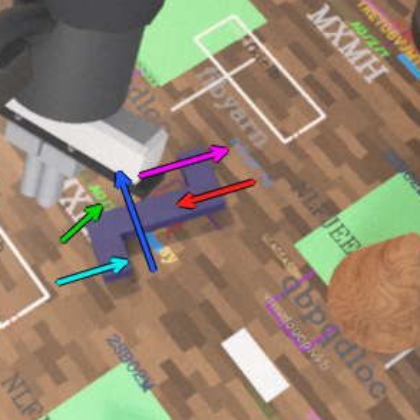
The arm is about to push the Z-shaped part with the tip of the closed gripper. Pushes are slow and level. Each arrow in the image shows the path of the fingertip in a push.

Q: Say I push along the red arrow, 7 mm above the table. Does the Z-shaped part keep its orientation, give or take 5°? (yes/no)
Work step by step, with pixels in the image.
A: The push goes from (252, 182) to (180, 203).
In the image, it goes mostly left.
The center of mass is at (155, 213).
The push's line passes through the center of mass.
Pushing left, through the center of mass, slides it with almost no turn.
Answer: yes
